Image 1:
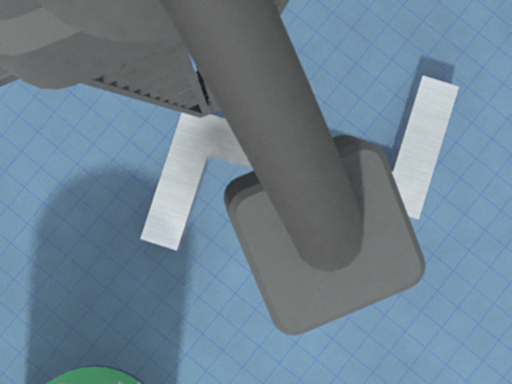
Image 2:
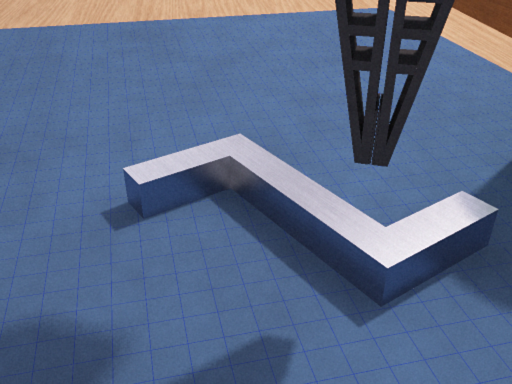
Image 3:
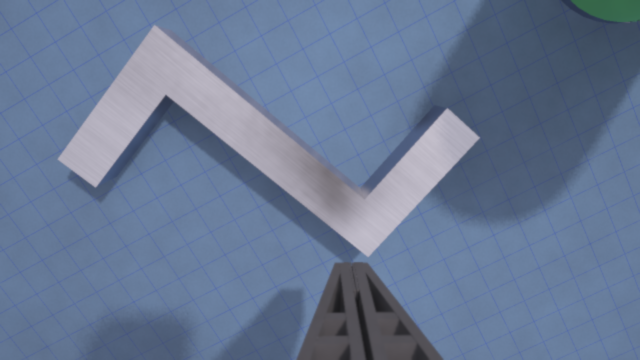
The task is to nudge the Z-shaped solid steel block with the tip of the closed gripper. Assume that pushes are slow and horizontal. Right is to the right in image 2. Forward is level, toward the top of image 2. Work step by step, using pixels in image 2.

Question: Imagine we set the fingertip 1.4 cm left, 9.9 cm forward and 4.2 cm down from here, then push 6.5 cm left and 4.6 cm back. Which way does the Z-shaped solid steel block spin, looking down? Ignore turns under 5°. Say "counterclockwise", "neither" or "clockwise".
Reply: Center of mass: (298, 205)
Path: (299, 136) to (155, 182)
Looking along the push, its line passes 4.6 cm right of the center of mass.
Pushing on the right turns it counterclockwise.
Answer: counterclockwise
